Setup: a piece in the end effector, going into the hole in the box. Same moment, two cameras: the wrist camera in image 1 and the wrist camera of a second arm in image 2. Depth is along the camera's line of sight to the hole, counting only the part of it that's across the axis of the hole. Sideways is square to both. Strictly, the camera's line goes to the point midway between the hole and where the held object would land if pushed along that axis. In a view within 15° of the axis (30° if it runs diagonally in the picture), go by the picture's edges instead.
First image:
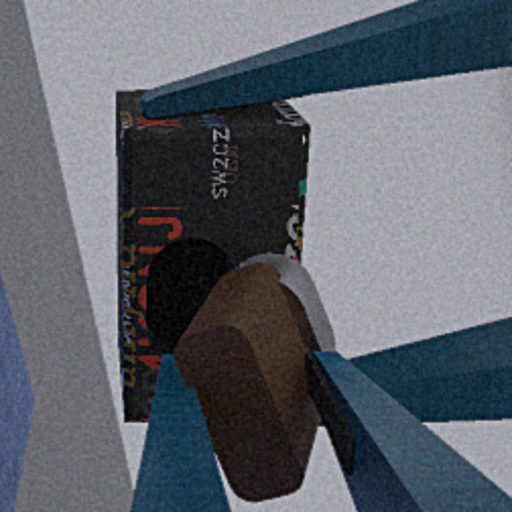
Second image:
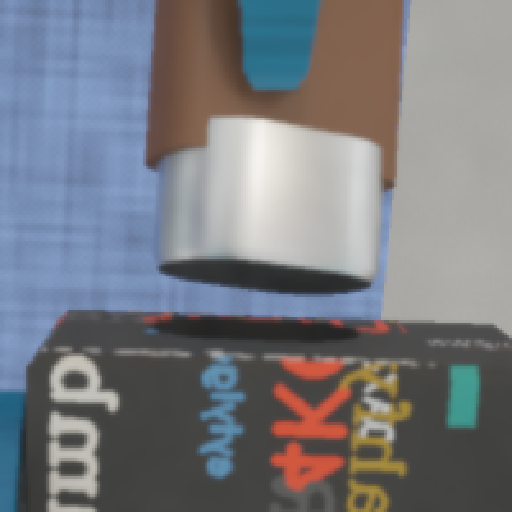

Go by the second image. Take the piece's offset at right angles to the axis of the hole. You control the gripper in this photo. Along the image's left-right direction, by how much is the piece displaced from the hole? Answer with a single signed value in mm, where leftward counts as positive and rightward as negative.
-1 mm
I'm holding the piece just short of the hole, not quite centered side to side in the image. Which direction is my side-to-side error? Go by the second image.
Rightward.
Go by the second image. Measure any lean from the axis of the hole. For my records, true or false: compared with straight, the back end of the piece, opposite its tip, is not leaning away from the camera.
False
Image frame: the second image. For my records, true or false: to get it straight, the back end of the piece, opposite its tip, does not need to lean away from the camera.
True
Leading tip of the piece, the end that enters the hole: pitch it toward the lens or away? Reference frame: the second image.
Away
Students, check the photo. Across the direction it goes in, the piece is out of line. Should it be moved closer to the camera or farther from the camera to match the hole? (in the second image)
Farther
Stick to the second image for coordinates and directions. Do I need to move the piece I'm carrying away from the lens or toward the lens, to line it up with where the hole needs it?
I need to move it away from the lens.
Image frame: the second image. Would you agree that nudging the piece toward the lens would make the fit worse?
Yes
